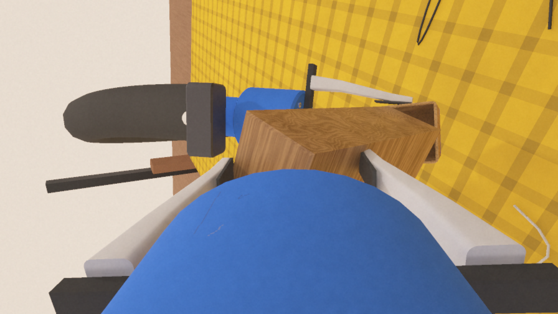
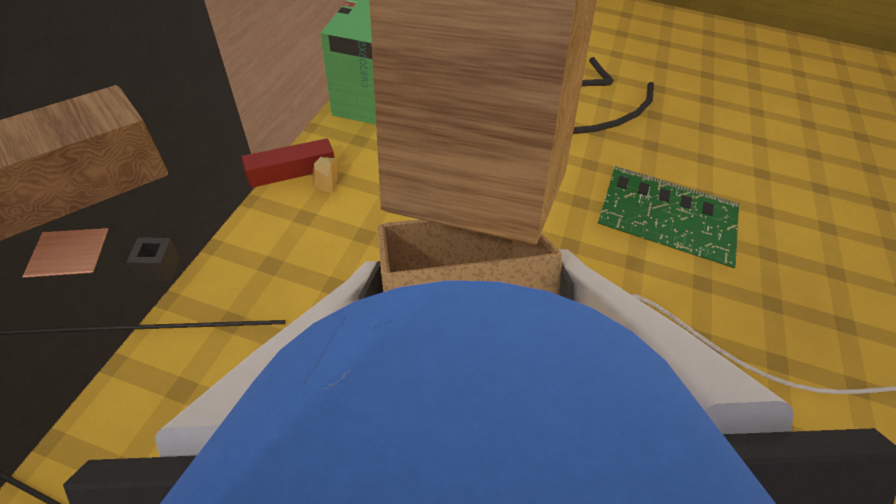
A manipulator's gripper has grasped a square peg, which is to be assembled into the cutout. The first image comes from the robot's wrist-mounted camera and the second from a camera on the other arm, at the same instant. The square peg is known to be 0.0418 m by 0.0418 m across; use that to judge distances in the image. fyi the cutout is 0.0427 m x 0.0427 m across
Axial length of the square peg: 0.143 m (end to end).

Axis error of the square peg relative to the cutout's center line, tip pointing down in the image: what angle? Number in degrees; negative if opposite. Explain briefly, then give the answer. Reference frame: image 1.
Tip at (401, 142)
50 mm back along its center line: (368, 150)
If it were straight, that would be at (390, 145)
The difference has a component of 5.7 px down in the image
At about 1.59 px/mm, that's 5.7 / 1.59 = 3.6 mm
Its back end leans asin(3.6 / 50) = 4° that way, so its tip points up in the image
Answer: -4

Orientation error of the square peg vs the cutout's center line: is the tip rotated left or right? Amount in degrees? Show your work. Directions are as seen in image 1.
Tip at (401, 142)
50 mm back along its center line: (368, 150)
If it were straight, that would be at (390, 145)
The difference has a component of 22.1 px left
At about 1.64 px/mm, that's 22.1 / 1.64 = 13.5 mm
Its back end leans asin(13.5 / 50) = 16° that way, so its tip points right
Answer: 16° right

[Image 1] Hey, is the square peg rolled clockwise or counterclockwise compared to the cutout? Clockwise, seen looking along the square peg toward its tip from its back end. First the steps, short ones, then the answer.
Across its tip, its midline runs from (390, 165) to (413, 118)
Matched to the cutout, that would run from (403, 168) to (400, 116)
So it's rolled about 29° clockwise
Answer: clockwise

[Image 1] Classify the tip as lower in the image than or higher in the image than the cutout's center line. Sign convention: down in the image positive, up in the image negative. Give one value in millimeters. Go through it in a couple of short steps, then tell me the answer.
Tip at (401, 142), cutout at (404, 134)
Gap along the axis ≈ 12.4 mm
Pushed straight in, it lands at (404, 142)
Its miss has a component of 8.3 px down in the image
Scale that way ≈ 1.27 px/mm
Offset = 8.3 / 1.27 = 6.5 mm
Answer: 6.5

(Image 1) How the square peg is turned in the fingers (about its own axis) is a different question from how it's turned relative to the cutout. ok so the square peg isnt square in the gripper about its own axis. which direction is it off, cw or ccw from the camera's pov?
cw
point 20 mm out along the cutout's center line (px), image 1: (400, 134)
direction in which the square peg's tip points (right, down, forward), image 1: [0.70, -0.13, 0.70]
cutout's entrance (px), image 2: (459, 236)
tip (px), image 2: (479, 193)
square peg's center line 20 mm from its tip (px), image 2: (484, 126)
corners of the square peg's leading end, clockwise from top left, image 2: (439, 155), (560, 177), (532, 244), (387, 212)
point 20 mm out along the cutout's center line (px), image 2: (455, 168)
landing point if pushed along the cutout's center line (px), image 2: (481, 234)
